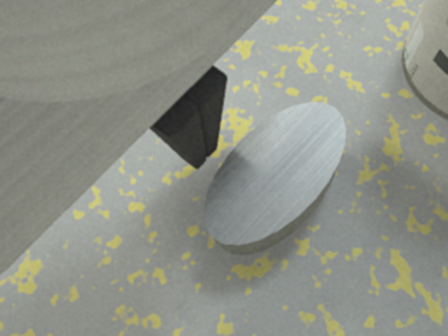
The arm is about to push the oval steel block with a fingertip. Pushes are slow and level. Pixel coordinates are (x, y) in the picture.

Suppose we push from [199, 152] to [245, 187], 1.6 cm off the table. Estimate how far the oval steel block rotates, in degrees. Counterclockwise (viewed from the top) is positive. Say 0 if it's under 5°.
15
